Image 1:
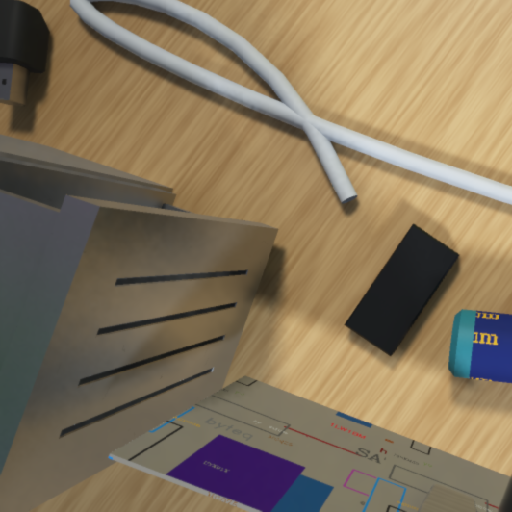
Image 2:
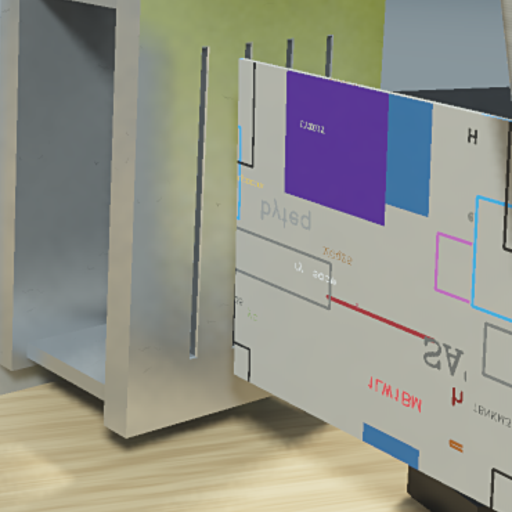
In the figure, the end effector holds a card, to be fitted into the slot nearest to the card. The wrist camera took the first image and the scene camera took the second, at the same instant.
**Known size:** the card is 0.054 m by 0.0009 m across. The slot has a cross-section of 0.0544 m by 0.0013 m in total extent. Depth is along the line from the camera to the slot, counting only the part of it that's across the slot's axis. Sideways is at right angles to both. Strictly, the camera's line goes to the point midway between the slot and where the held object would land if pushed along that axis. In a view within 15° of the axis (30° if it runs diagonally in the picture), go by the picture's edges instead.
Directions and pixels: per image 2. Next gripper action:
Roll the card 2° clockwise, as seen from its back end. Then guide it straight in.
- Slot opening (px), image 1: x=153, y=395
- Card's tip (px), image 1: x=190, y=407
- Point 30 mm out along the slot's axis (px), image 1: x=271, y=434
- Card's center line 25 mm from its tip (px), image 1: x=287, y=444
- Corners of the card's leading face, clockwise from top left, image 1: x=114, y=450, x=242, y=376, x=241, y=379, x=112, y=454
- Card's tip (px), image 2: x=237, y=218
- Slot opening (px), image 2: x=199, y=204
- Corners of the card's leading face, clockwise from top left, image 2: x=238, y=66, x=242, y=66, x=237, y=364, x=233, y=365
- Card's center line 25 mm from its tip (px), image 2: x=348, y=260
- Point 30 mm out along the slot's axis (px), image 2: x=331, y=250
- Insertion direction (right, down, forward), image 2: [-0.56, -0.13, 0.82]
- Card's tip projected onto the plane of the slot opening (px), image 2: x=199, y=205
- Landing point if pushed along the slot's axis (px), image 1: x=153, y=395
